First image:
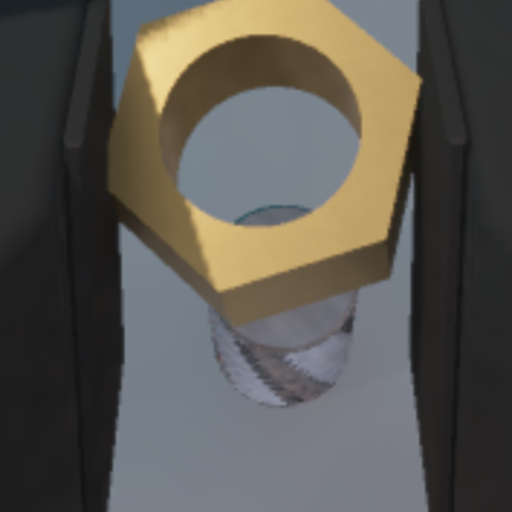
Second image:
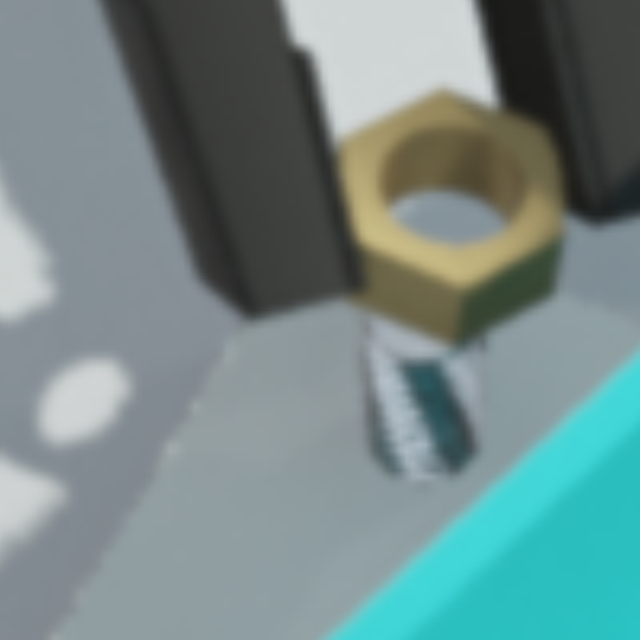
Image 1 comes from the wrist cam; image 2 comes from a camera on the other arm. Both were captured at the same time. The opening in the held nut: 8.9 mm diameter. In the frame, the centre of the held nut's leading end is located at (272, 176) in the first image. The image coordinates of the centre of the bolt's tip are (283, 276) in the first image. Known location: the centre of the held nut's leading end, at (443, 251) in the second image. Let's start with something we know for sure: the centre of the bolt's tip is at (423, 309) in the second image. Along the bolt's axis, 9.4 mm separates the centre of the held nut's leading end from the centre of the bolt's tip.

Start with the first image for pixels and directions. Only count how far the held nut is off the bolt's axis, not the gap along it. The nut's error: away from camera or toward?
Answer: Away from the camera.
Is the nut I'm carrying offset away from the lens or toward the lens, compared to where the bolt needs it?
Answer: It's offset away from the lens.
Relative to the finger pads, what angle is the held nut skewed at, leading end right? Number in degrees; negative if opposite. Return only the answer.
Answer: 5
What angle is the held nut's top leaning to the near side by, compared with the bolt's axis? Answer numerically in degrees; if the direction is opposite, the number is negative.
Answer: 0
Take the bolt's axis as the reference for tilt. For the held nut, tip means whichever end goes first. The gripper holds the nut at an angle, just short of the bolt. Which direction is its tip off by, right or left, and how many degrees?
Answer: Right, 5 degrees
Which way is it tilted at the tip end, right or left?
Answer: right
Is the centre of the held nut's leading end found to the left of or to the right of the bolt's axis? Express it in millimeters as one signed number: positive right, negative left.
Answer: -0.6
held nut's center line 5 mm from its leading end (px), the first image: (263, 142)
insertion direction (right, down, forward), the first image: [0.00, 0.40, 0.92]
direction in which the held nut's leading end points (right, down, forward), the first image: [0.09, 0.40, 0.91]
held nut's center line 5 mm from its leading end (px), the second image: (450, 202)
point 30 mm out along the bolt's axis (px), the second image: (422, 16)
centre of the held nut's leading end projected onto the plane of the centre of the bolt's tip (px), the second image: (443, 337)
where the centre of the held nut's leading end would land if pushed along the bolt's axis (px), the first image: (272, 231)
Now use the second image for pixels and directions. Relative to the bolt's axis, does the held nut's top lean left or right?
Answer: right
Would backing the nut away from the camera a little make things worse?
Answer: No
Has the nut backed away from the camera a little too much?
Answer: No
